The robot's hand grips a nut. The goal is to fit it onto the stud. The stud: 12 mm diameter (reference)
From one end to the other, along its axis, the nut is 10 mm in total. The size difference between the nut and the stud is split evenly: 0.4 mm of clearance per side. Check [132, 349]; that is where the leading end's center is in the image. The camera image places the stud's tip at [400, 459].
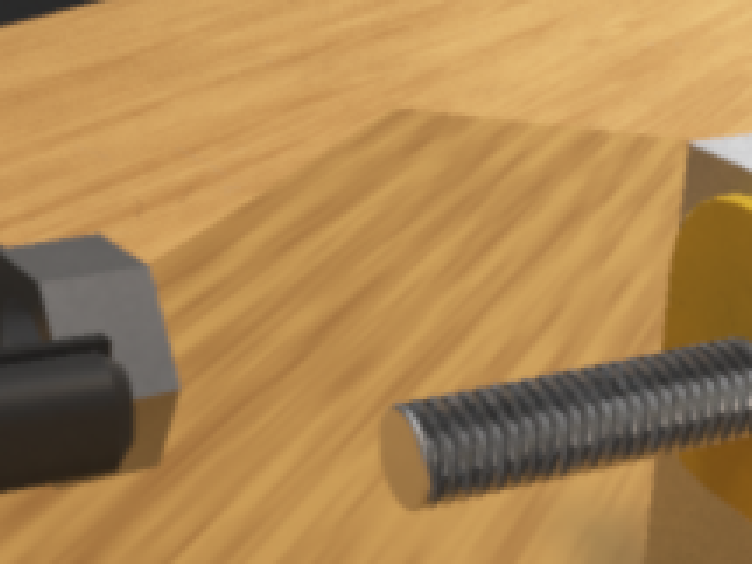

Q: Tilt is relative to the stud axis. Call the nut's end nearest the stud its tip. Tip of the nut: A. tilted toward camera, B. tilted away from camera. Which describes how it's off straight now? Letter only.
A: B

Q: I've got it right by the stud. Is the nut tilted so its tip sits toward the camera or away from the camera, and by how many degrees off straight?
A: Tip away from the camera, 7°

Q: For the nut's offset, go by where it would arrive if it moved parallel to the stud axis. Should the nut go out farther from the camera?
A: Yes

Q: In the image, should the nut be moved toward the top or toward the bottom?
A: Bottom

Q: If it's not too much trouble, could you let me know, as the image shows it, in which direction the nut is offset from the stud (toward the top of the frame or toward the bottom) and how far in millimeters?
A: Toward the top of the frame, 15.5 mm

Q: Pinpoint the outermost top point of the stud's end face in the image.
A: [390, 405]

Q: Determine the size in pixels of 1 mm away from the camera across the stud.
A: 3.7

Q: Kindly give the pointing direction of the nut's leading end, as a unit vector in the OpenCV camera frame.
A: [0.86, -0.21, 0.47]

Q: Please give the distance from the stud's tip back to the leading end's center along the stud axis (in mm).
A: 28.4 mm

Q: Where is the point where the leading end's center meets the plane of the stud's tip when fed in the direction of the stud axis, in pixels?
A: [409, 302]
